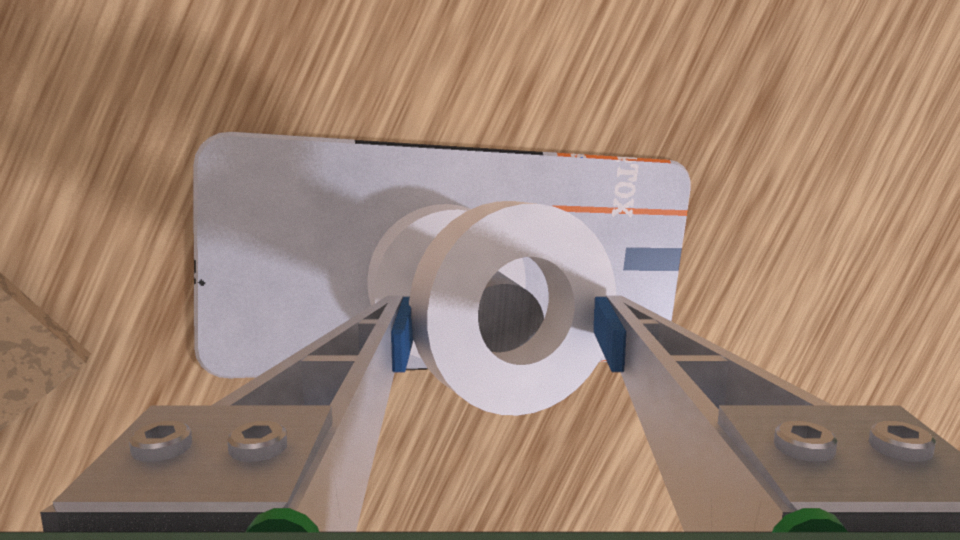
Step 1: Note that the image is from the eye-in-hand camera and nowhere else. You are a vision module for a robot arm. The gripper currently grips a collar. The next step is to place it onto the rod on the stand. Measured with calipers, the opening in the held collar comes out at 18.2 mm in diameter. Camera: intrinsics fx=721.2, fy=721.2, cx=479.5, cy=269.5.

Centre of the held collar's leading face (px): [503, 301]
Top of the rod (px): [500, 330]
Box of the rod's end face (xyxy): [455, 284, 544, 374]
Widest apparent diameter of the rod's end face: 95 px
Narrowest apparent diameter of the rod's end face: 84 px
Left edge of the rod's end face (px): [455, 335]
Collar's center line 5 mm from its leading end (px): [517, 307]
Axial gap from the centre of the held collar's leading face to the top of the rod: 0.0052 m
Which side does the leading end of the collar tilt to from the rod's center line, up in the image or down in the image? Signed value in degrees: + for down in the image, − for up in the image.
5
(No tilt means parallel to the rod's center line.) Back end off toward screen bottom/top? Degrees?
Toward screen top, 5°
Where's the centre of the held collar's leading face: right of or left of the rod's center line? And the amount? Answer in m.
0.0015 m left
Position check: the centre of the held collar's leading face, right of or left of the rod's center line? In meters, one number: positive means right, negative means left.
-0.0015
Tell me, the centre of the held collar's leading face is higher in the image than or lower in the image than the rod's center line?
Higher
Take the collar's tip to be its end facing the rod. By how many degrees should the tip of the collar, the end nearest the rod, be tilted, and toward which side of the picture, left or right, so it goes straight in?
6° to the right
